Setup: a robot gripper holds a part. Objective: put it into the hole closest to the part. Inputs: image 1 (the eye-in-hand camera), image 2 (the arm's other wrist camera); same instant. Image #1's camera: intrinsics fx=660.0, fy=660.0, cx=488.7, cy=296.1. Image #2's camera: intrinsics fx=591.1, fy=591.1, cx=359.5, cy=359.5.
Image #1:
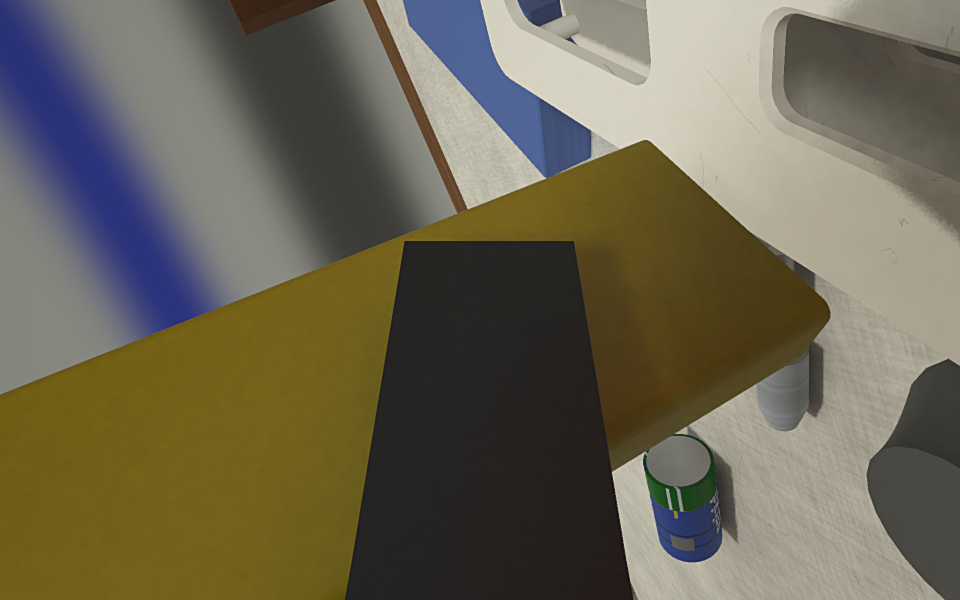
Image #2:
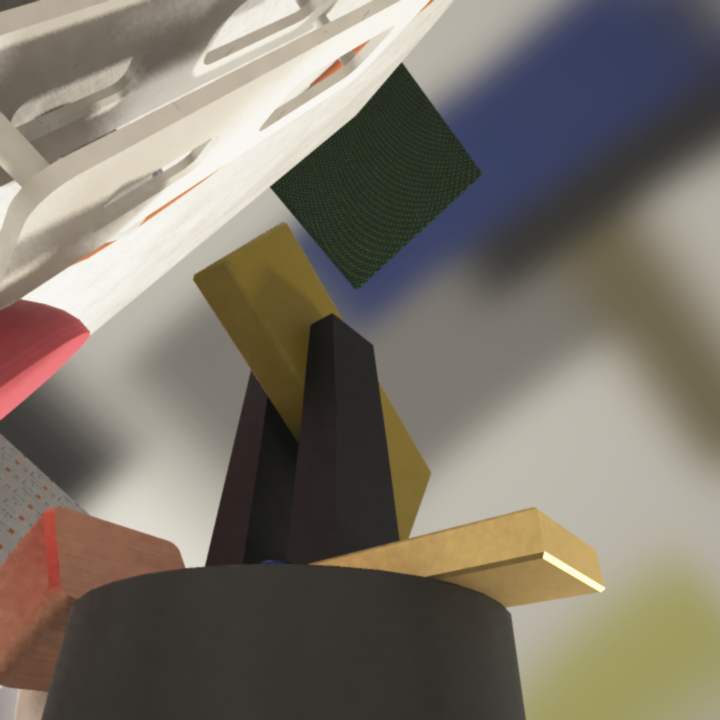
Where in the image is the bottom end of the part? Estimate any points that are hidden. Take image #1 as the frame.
[718, 242]

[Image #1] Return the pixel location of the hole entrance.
[875, 106]

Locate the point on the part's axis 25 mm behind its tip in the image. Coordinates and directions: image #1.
[517, 341]

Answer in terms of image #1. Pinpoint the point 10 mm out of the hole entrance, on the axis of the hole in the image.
[798, 145]

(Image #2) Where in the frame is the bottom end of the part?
[241, 246]

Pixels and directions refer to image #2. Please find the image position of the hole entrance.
[158, 182]

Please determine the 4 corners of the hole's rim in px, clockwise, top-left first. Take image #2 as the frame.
[108, 201], [221, 133], [196, 167], [89, 235]

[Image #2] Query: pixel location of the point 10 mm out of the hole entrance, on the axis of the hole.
[193, 221]

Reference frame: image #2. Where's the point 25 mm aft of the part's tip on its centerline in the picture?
[305, 351]

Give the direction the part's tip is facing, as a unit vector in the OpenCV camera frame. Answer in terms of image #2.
[-0.48, -0.83, -0.27]

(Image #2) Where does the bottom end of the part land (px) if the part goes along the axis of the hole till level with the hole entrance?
[170, 164]

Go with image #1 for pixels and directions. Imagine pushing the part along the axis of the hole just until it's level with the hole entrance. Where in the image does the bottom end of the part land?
[867, 164]

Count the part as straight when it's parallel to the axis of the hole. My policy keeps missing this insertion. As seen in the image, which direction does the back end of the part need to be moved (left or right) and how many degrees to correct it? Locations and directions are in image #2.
Right, 10 degrees

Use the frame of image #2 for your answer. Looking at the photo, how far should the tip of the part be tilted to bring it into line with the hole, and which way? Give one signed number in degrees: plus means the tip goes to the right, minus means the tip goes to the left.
-10°

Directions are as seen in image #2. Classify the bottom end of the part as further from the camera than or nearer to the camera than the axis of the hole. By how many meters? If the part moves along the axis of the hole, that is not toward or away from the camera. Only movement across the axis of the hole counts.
0.0056 m nearer

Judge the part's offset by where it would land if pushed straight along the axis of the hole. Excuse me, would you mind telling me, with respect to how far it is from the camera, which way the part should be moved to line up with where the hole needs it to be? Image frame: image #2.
Farther from the camera

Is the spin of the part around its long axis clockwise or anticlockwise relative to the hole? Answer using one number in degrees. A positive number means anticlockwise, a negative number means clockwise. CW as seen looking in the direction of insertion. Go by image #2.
-18

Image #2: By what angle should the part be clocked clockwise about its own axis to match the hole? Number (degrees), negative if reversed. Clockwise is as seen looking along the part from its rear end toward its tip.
-18

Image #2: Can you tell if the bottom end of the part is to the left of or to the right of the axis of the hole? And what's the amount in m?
0.0040 m right

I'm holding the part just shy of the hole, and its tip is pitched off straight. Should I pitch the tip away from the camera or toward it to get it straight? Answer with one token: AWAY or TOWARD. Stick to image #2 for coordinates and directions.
AWAY

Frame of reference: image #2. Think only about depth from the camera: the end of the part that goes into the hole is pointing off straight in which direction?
Toward the camera
